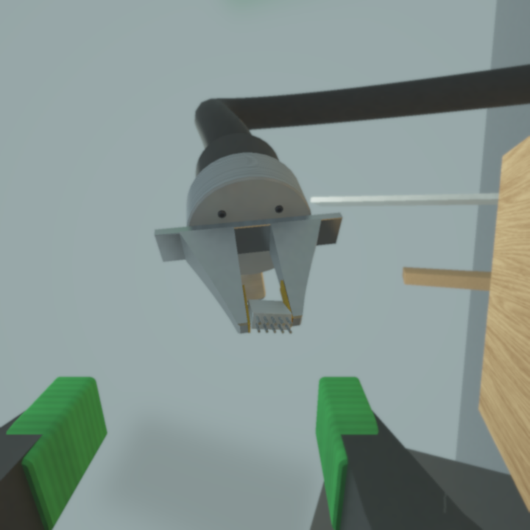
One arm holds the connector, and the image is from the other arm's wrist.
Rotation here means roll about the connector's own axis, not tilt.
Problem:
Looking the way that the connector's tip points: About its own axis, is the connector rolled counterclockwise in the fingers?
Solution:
Yes
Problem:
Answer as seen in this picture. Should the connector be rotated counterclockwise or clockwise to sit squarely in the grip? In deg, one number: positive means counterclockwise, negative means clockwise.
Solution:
10
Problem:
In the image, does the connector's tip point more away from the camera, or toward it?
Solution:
Toward
